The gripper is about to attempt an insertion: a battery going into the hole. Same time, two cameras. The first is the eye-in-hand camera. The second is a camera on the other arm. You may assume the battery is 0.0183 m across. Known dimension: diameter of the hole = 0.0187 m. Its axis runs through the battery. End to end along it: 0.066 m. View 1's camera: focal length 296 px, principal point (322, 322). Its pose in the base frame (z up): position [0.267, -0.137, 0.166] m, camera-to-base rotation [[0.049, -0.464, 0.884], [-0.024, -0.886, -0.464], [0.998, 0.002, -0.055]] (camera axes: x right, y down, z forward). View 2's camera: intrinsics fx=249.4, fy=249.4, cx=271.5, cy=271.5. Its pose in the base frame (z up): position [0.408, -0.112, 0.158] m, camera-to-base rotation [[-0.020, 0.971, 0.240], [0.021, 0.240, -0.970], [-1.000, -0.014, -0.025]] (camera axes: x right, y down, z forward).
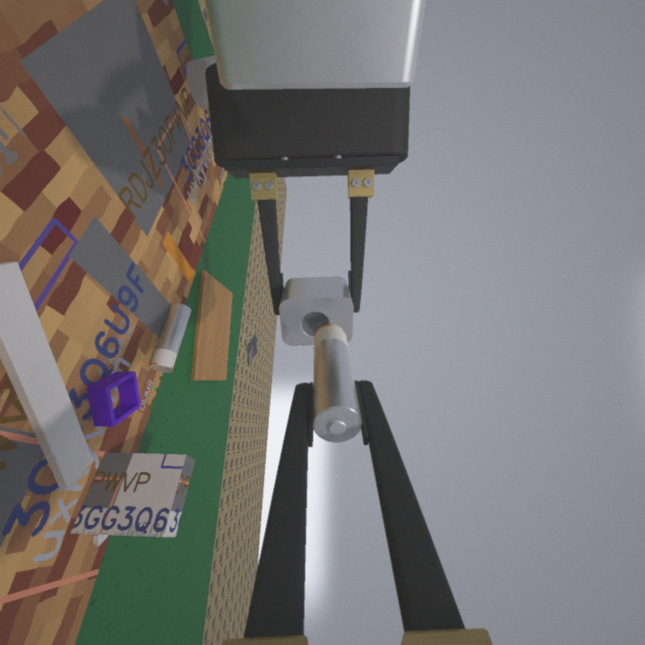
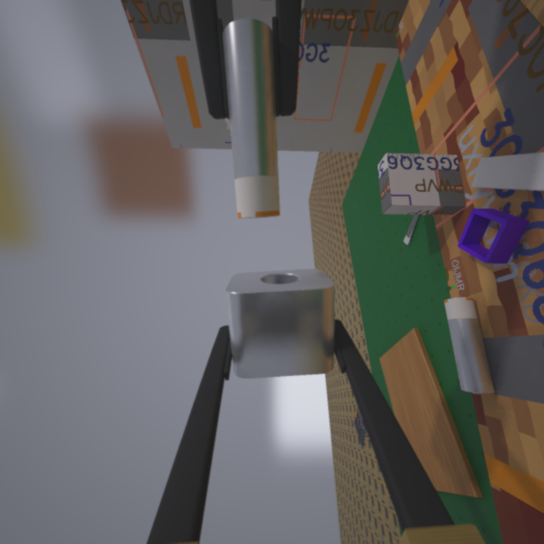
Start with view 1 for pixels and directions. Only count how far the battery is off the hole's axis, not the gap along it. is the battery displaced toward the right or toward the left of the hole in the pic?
toward the right
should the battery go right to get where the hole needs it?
no
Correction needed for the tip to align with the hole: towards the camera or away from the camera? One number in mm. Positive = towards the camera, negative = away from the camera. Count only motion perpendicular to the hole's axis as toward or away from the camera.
-7.0
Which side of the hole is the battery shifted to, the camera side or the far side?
The camera side, 7.0 mm.
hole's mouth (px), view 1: (315, 324)
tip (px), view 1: (330, 338)
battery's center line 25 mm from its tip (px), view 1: (332, 363)
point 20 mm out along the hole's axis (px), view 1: (315, 340)
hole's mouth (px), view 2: (280, 278)
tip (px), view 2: (259, 217)
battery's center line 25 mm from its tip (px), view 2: (255, 154)
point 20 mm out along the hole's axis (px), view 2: (278, 237)
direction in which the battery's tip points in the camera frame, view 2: [0.05, 0.97, 0.25]
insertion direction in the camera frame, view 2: [0.05, 0.97, 0.24]
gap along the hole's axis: 29.9 mm
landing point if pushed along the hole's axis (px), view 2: (263, 283)
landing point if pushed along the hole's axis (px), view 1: (328, 315)
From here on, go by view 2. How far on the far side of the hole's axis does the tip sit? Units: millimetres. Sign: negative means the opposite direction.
-7.1
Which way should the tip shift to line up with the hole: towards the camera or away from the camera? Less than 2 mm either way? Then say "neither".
away
